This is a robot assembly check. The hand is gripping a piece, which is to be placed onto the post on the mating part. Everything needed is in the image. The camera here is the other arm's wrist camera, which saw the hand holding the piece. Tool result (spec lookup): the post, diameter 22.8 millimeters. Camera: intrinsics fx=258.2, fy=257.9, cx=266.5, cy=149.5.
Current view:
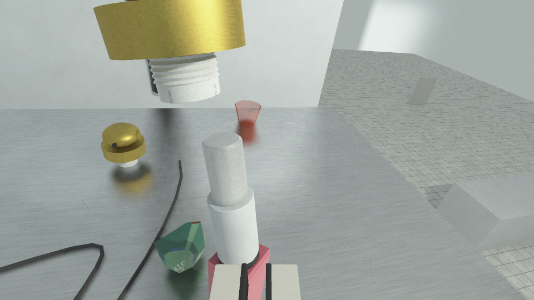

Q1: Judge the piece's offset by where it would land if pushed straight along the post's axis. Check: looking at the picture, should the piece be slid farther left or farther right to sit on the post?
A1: Farther right
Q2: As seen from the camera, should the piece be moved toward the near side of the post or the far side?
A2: far
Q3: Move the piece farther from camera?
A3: Yes
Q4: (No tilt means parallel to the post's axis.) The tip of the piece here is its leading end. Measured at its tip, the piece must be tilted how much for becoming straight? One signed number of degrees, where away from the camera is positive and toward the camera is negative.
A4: +2°
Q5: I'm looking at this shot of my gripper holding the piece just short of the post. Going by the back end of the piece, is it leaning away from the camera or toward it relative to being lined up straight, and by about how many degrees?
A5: Away from the camera, 2°
